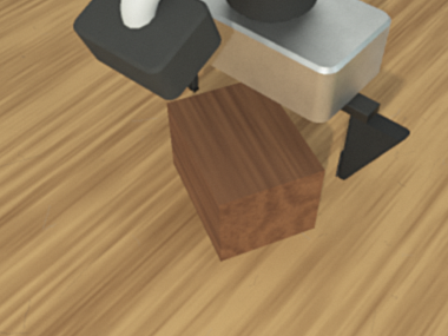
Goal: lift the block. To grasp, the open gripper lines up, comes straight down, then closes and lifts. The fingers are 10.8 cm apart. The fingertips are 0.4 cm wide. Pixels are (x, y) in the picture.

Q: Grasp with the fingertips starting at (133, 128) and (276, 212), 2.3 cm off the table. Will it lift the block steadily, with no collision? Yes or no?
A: No
